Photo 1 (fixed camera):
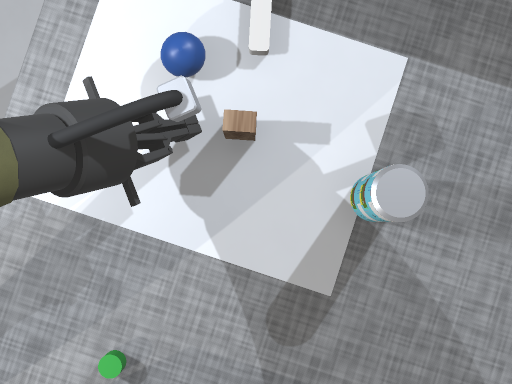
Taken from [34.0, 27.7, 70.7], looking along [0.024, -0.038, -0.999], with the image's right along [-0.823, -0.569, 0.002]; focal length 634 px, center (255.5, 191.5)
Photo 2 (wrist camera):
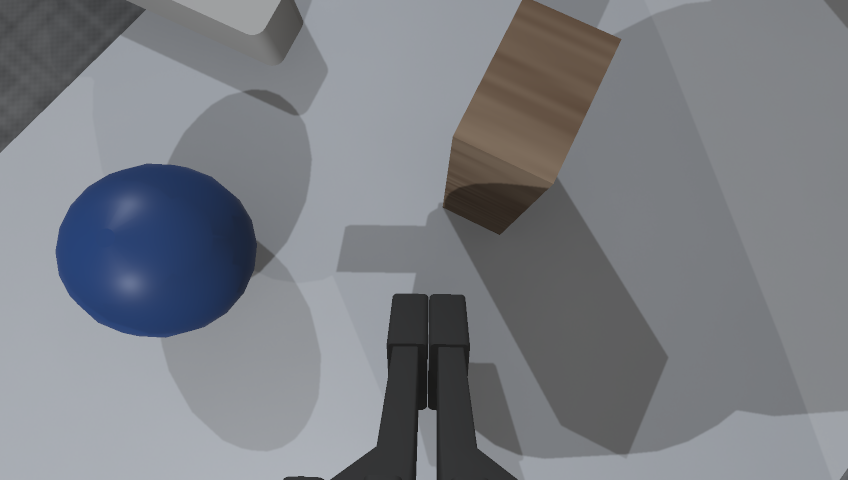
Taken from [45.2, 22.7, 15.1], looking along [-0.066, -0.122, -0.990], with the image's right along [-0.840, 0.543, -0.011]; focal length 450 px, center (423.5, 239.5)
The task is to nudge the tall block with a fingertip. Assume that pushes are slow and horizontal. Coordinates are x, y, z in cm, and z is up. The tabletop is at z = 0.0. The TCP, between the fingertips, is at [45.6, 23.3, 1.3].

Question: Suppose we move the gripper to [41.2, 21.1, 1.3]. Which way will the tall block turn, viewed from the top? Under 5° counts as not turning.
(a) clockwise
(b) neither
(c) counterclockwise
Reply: c
